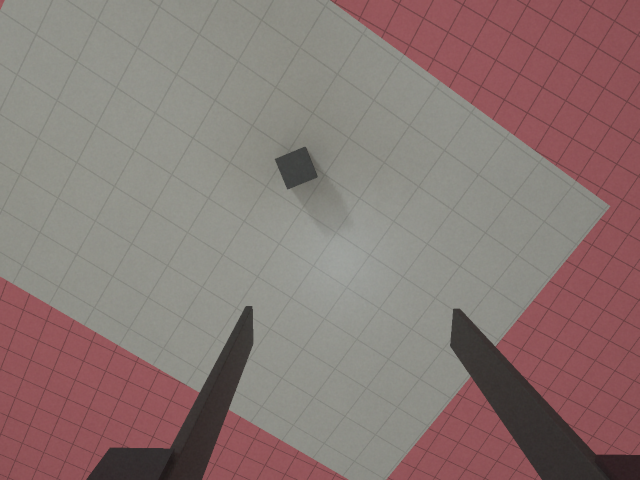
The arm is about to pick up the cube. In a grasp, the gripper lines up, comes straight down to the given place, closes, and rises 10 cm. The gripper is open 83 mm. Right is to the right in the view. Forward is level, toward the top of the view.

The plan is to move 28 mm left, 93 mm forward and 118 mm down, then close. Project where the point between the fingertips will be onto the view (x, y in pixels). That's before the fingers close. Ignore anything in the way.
(299, 122)

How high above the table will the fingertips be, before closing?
12 mm

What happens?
The fingers miss it, and close on air.
